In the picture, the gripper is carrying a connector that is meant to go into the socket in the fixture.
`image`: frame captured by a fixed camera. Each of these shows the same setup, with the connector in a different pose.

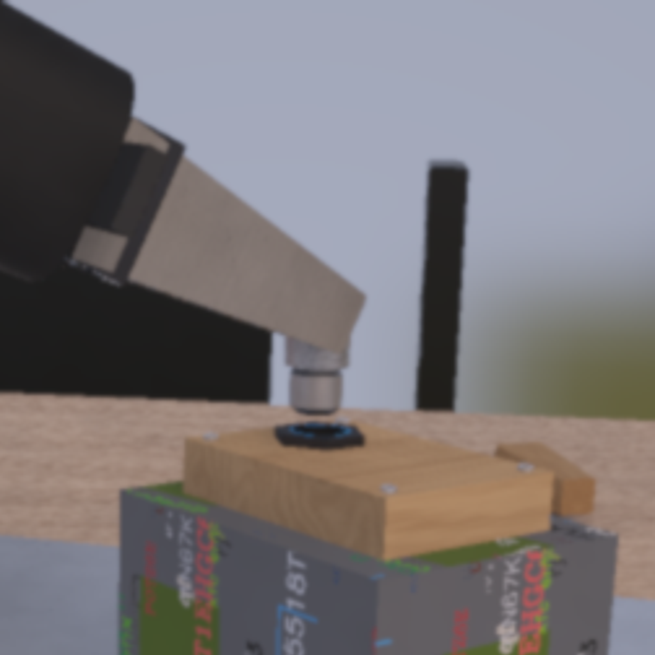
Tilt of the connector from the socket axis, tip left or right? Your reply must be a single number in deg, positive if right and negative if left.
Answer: 0.0

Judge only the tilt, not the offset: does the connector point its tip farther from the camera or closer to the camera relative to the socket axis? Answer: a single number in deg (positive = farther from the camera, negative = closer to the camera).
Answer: 0.0
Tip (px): (315,412)
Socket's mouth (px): (319,429)
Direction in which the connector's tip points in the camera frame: [-0.03, 0.95, 0.30]

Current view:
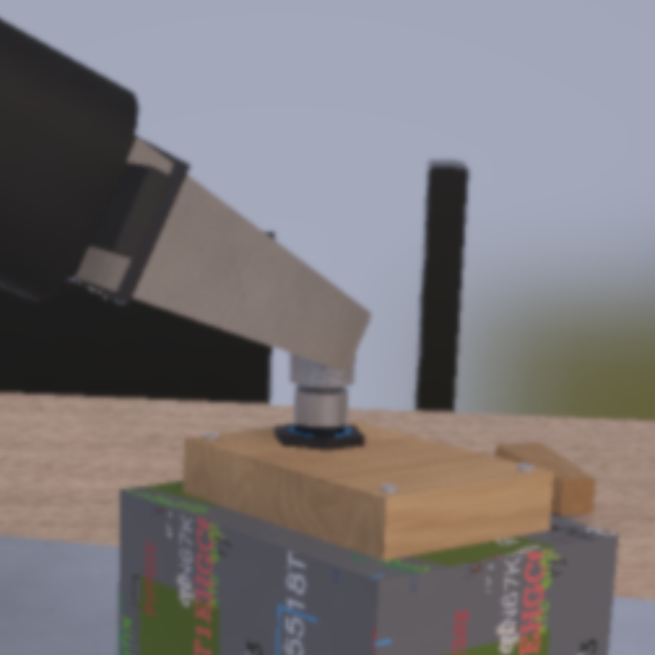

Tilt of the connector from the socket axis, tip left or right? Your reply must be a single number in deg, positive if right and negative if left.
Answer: 0.0

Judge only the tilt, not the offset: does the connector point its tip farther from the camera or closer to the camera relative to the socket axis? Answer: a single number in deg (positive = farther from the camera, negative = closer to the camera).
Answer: 0.0
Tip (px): (320,429)
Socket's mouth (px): (319,429)
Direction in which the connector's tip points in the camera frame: [-0.03, 0.95, 0.30]

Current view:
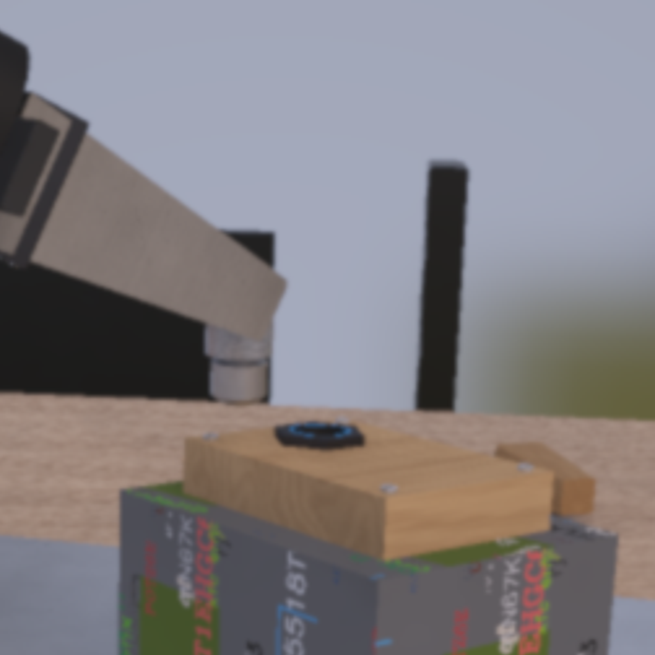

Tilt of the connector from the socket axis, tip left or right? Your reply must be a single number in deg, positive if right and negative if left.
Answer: 0.1

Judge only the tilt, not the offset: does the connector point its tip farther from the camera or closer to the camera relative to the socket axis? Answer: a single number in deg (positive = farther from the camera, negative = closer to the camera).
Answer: 4.1
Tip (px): (238,401)
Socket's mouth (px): (319,429)
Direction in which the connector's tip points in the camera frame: [-0.03, 0.93, 0.36]

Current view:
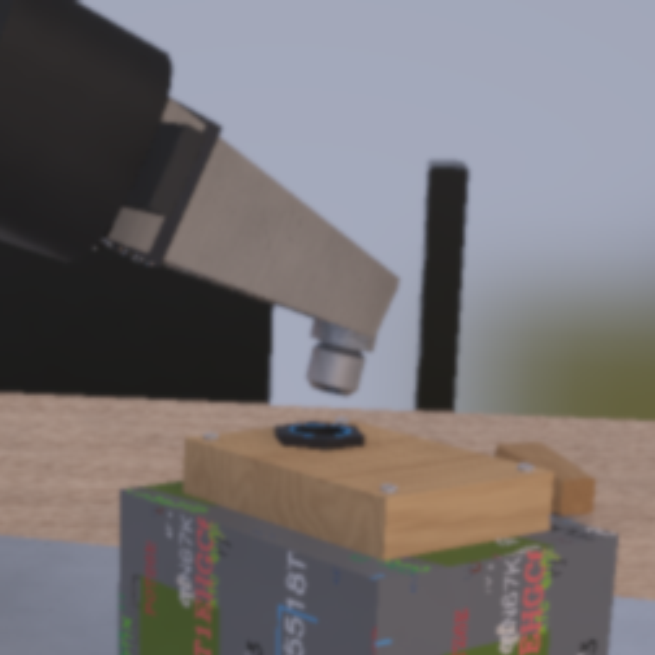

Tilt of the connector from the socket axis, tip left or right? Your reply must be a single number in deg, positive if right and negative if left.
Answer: -11.4

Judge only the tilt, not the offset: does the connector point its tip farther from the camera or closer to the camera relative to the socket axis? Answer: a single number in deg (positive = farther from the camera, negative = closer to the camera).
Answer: -5.0
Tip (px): (329,391)
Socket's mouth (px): (319,429)
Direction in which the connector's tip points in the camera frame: [-0.23, 0.95, 0.21]

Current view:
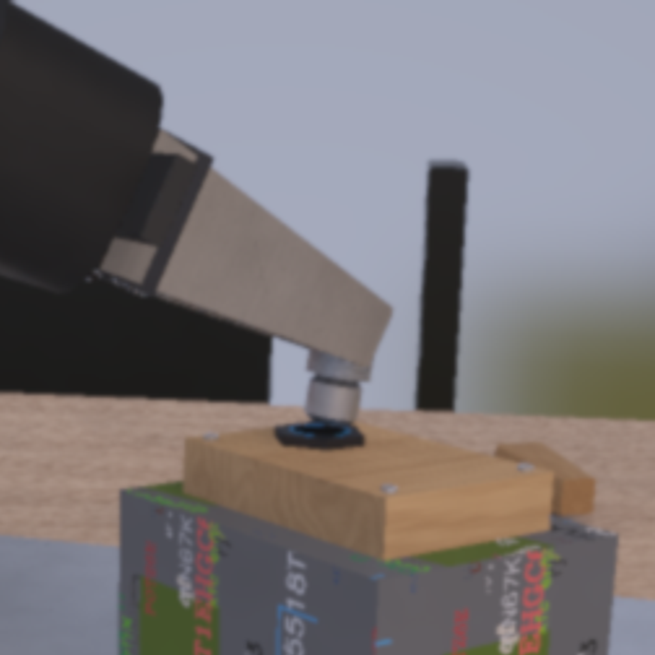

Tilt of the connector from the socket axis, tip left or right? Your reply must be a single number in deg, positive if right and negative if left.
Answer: -7.9

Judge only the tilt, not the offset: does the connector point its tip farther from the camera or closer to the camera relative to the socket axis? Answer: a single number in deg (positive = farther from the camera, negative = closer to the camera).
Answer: -4.2
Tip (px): (329,423)
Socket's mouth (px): (319,429)
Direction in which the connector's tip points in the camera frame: [-0.17, 0.96, 0.23]

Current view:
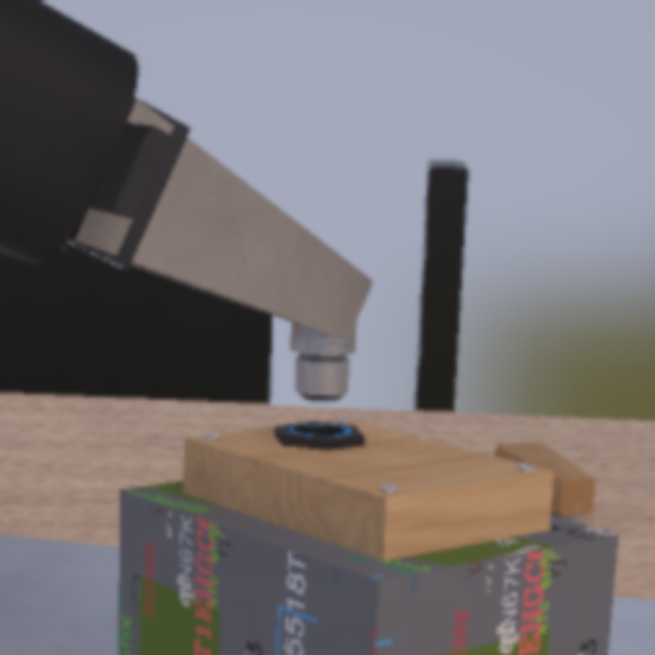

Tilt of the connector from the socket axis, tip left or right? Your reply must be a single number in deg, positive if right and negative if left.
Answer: 0.0

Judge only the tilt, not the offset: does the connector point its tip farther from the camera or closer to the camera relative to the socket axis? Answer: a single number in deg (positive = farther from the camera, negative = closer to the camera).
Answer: 0.0
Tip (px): (321,398)
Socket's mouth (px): (319,429)
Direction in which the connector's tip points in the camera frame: [-0.03, 0.95, 0.30]

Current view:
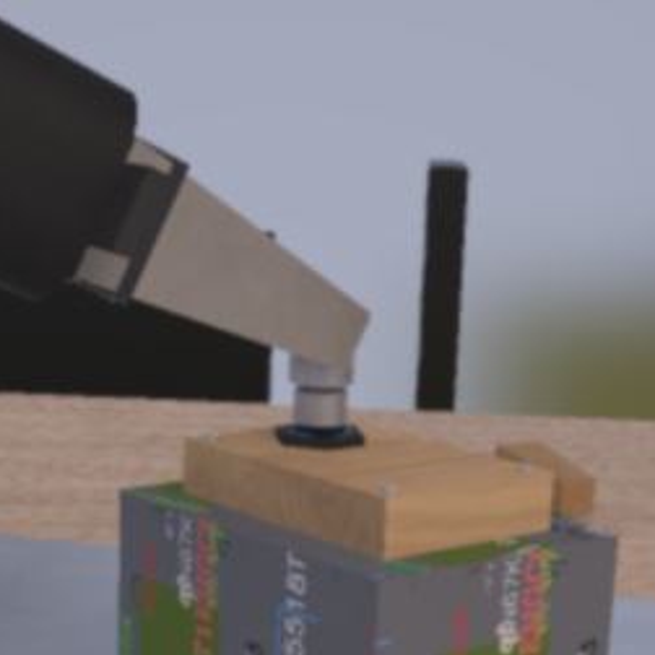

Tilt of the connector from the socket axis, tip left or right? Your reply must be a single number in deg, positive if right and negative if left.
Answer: 0.0

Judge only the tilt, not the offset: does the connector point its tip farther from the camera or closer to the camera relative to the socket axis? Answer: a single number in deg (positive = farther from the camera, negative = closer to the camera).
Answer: 0.0
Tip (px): (319,429)
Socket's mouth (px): (319,429)
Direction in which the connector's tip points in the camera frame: [-0.03, 0.95, 0.30]

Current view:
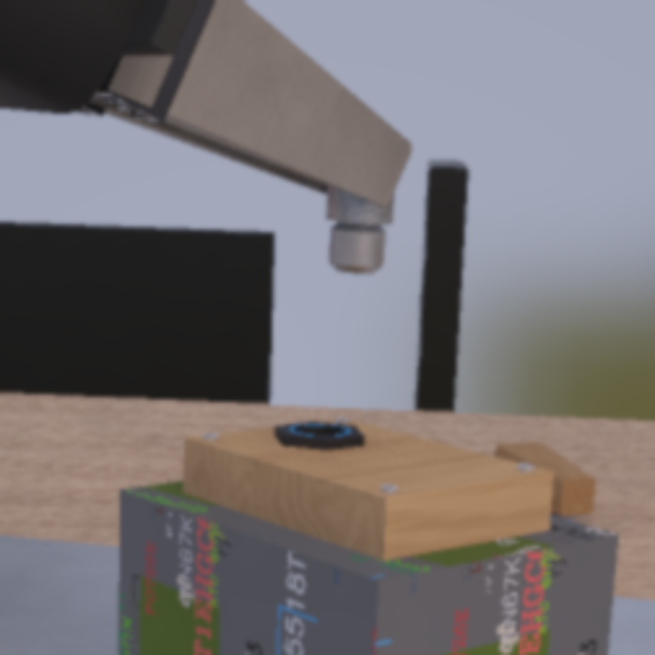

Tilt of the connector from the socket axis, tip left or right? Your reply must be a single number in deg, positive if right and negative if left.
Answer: -1.9

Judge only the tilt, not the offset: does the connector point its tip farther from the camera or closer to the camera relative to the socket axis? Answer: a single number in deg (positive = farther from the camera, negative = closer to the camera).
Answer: -0.1
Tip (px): (355,271)
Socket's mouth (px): (319,429)
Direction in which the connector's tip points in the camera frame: [-0.06, 0.95, 0.29]
